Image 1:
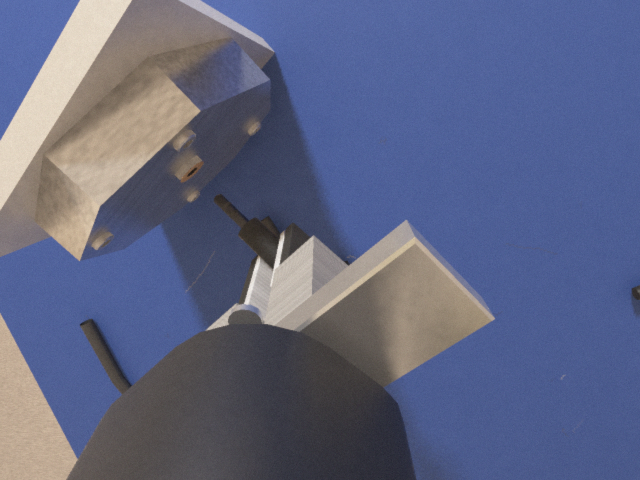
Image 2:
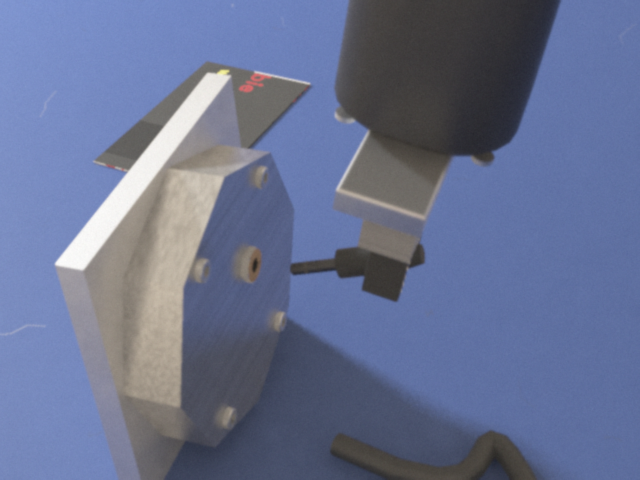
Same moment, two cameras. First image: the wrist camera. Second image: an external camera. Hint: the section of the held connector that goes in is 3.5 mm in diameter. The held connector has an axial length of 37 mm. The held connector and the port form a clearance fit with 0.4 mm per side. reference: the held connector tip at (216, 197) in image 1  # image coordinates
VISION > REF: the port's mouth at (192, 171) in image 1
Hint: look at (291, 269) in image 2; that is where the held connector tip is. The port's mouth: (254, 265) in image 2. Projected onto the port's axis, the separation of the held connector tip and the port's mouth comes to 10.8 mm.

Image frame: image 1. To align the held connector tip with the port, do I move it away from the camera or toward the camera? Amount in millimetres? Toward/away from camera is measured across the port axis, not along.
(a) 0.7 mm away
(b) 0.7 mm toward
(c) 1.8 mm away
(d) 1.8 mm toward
a

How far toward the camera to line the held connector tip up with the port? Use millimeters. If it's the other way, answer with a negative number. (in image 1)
-0.7

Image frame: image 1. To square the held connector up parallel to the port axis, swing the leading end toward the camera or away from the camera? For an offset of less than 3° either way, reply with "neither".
Toward
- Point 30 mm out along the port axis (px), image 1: (260, 239)
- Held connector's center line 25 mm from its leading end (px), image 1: (272, 250)
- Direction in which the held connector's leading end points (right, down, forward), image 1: [-0.73, -0.68, 0.12]
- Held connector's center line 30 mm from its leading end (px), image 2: (396, 257)
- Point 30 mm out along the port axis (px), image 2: (358, 283)
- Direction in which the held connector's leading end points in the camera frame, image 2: [-0.94, 0.12, 0.33]
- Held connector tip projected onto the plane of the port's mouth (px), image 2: (254, 263)
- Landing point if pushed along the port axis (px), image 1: (191, 171)

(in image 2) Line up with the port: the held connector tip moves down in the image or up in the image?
Down
